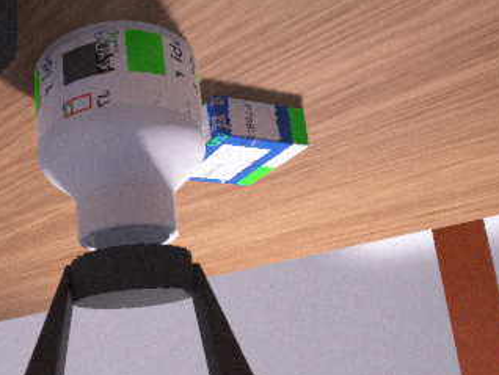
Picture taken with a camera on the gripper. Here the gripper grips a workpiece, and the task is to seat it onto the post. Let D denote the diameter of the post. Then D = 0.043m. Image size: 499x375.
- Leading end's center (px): (131,260)
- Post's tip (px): (128,240)
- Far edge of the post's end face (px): (129,252)
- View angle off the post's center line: 74°
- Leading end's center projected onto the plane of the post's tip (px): (129,236)
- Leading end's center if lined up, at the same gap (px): (130,263)
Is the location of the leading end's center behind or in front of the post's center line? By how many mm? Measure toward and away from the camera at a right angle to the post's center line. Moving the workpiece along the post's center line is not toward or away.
Can't tell exactly from this view: probably between 12 mm in front and 1 mm in front. I'd look again from closer, or from another side.
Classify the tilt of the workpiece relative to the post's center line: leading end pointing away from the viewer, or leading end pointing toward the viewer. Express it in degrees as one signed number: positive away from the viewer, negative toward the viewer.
0
